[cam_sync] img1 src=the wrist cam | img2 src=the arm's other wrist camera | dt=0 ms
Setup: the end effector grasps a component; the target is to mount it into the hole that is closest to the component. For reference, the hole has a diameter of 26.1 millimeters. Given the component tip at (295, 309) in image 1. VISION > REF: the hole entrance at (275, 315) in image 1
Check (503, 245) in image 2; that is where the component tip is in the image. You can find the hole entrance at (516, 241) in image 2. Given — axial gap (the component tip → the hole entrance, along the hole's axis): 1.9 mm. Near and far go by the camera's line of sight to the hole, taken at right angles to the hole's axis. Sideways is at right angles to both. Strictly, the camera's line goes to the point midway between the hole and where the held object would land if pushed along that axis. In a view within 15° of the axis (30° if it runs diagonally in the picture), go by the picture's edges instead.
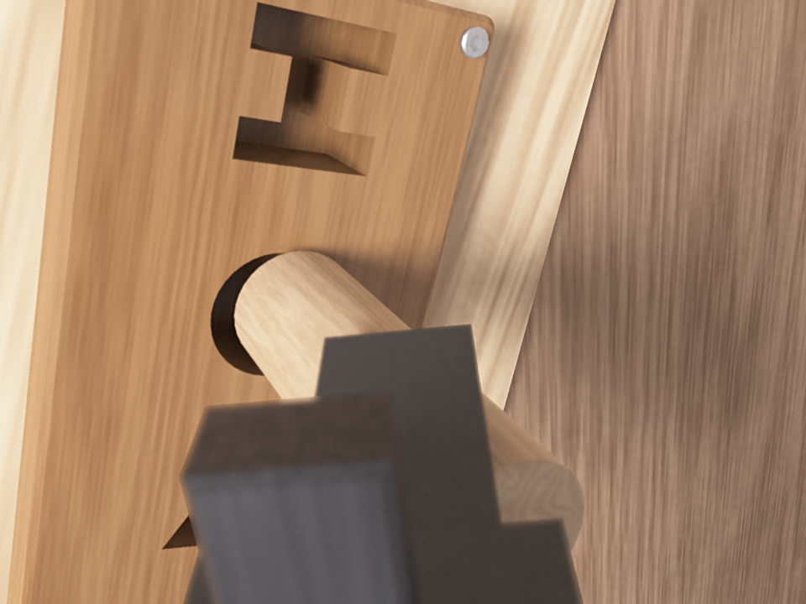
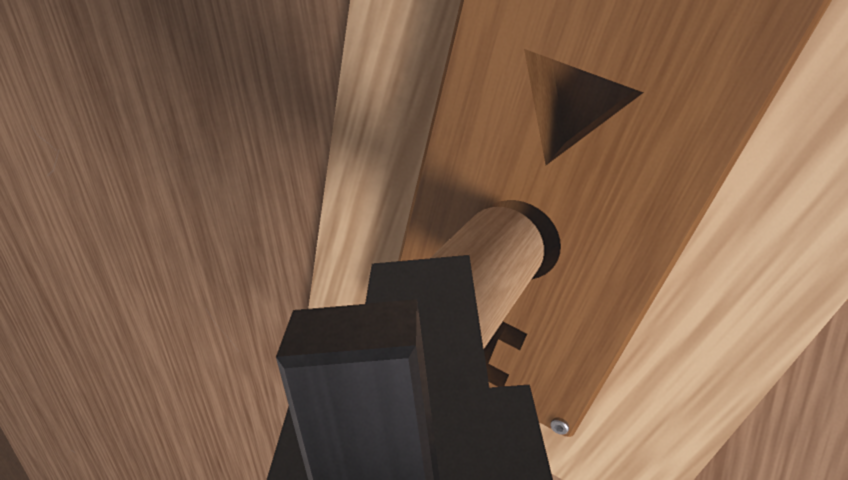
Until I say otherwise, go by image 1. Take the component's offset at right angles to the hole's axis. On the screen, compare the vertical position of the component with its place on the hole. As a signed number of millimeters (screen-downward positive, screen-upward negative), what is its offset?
-1 mm
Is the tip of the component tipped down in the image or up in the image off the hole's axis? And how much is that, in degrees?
up, 2 deg
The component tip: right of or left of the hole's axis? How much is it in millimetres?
right, 3 mm
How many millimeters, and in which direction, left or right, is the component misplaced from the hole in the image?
3 mm, right
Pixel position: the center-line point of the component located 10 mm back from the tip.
(314, 330)
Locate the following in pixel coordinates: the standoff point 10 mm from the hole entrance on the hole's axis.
(293, 335)
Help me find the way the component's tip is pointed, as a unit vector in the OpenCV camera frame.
[-0.46, -0.39, 0.80]
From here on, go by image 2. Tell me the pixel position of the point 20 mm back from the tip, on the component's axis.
(477, 276)
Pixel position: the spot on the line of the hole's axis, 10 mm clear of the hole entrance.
(505, 256)
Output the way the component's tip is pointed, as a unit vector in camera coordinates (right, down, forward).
[0.46, -0.40, 0.79]
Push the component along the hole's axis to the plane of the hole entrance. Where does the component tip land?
(505, 242)
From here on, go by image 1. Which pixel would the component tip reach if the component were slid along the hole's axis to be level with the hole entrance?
(291, 306)
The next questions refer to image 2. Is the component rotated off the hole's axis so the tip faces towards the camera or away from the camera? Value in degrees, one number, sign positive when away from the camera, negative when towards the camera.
2
